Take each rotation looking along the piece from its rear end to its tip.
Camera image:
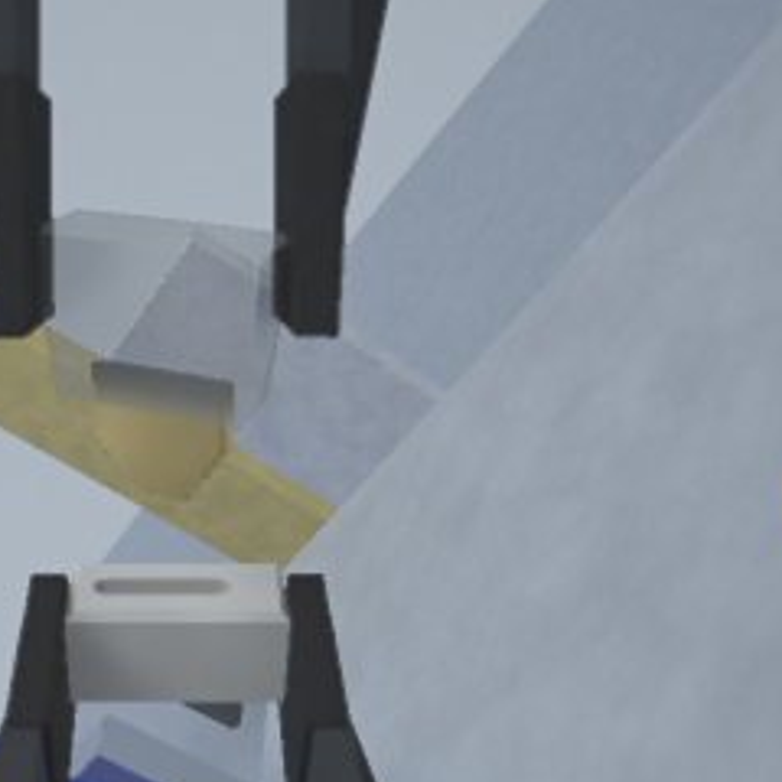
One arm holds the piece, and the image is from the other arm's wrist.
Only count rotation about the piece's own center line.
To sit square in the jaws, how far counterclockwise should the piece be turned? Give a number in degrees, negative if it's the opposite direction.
24
